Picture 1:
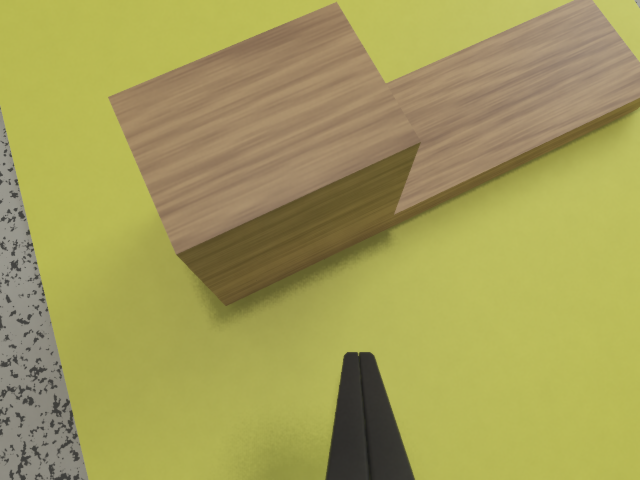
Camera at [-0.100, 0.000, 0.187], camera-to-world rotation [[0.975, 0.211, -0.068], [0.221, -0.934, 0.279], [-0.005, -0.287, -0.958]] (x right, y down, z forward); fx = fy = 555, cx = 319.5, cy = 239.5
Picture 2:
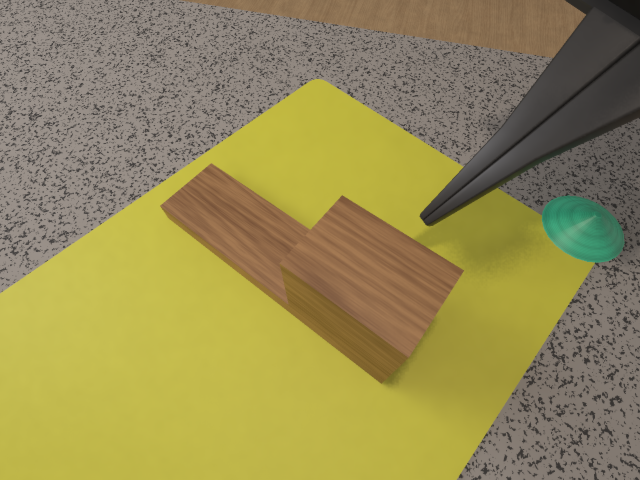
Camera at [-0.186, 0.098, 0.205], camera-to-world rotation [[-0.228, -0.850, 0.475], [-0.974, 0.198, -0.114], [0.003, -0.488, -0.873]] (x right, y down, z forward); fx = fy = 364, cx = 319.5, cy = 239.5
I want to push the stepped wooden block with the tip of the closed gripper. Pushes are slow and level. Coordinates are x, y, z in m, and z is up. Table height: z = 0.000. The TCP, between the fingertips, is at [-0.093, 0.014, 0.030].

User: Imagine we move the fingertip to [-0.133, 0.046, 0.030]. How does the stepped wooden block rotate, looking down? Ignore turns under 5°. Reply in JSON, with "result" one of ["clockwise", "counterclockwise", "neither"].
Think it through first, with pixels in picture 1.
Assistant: The push goes from [358, 358] to [248, 222].
In picture 1, it goes mostly up.
The center of mass is at [340, 154]. Projected to the push's height, it's at [341, 148].
The push's line passes left of the center of mass.
Pushing up, left of the center of mass, turns it clockwise.
Answer: {"result": "clockwise"}
